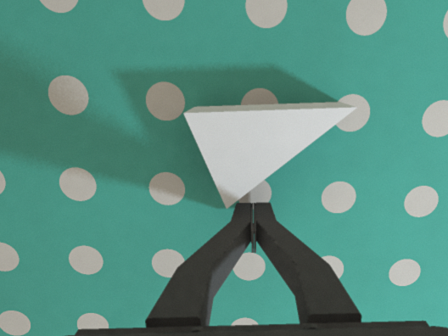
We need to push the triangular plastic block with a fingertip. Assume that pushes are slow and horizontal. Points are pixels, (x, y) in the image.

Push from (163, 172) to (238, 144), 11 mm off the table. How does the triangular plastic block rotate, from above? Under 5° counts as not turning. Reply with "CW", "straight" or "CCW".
straight

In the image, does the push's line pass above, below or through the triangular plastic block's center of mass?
Through it

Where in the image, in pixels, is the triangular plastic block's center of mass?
(254, 138)

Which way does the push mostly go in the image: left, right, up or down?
right
